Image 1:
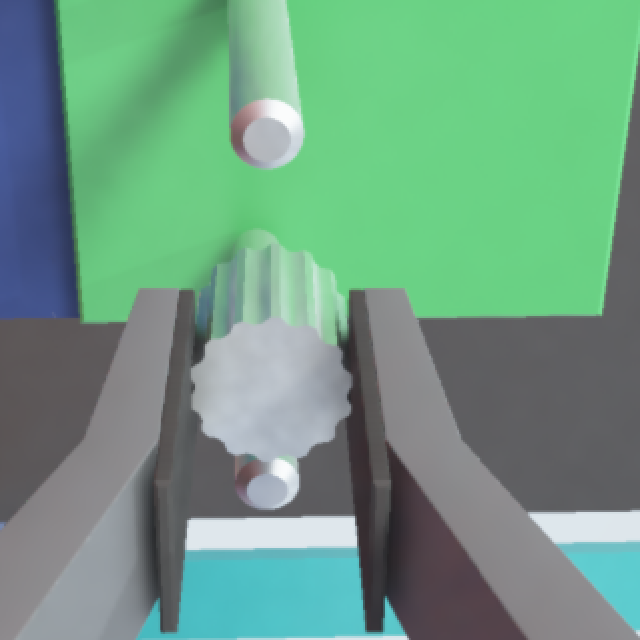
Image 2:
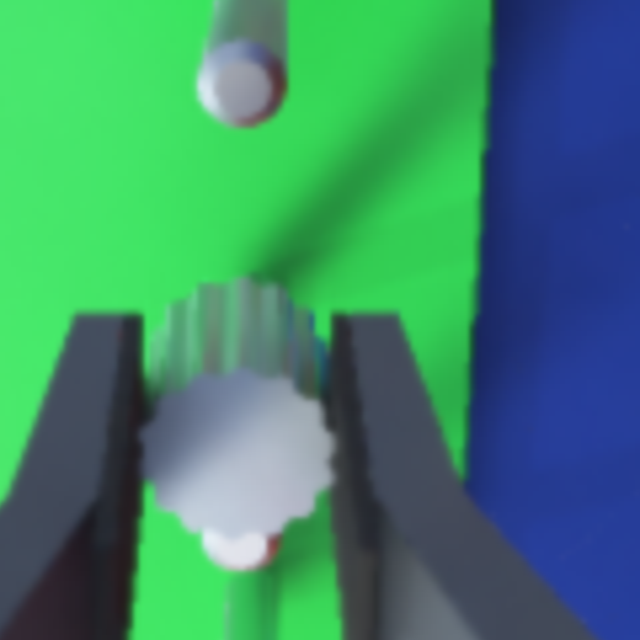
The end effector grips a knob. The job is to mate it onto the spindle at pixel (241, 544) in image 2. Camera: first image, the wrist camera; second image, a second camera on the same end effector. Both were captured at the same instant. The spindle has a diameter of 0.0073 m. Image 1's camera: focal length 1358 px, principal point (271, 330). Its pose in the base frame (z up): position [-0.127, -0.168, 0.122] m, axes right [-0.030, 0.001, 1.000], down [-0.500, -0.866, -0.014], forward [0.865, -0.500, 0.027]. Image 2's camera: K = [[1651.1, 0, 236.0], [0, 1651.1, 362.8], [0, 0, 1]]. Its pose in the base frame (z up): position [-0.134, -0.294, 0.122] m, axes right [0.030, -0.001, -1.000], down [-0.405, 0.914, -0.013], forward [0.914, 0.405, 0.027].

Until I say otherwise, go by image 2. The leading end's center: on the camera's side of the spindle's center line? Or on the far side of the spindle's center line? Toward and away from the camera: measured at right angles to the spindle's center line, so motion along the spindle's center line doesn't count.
Camera's side
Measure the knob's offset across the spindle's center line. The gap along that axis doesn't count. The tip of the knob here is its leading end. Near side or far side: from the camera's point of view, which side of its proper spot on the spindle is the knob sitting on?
Near side
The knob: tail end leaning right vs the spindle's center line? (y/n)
Yes
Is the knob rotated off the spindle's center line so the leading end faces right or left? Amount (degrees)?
1.9° left
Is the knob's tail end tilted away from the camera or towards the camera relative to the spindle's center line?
Away
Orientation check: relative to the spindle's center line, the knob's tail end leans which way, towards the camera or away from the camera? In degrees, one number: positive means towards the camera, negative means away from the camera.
-3.0
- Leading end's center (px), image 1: (271, 311)
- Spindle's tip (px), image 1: (267, 139)
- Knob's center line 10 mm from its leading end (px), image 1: (271, 357)
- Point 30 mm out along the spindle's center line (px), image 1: (277, 284)
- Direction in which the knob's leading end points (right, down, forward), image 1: [0.00, -0.45, 0.89]
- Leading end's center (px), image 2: (237, 358)
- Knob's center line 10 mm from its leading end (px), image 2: (237, 413)
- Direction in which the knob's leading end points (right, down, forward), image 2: [0.00, -0.45, 0.89]
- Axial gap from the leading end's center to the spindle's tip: 0.6 mm
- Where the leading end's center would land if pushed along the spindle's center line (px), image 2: (237, 355)
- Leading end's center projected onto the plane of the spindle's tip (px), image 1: (271, 308)
